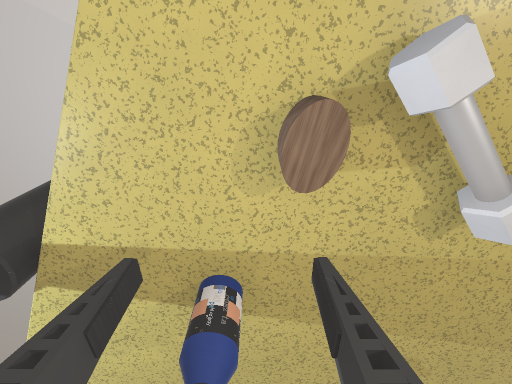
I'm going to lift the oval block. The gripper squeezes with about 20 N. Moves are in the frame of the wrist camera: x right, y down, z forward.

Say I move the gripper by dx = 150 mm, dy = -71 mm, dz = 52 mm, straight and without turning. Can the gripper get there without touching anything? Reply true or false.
true

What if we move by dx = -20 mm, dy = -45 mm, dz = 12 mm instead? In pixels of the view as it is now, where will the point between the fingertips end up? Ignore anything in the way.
(191, 177)

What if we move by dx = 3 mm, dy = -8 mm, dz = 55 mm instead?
(239, 232)

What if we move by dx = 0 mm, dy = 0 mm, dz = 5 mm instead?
(227, 266)
